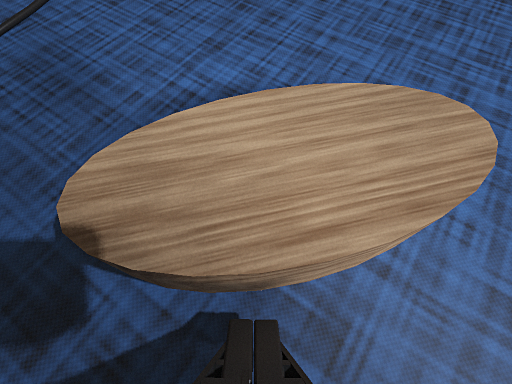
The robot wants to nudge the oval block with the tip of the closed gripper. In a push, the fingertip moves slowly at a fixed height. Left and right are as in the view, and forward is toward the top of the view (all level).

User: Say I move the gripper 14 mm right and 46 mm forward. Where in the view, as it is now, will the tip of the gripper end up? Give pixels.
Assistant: [285, 218]

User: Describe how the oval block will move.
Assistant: It slides along with almost no turn.
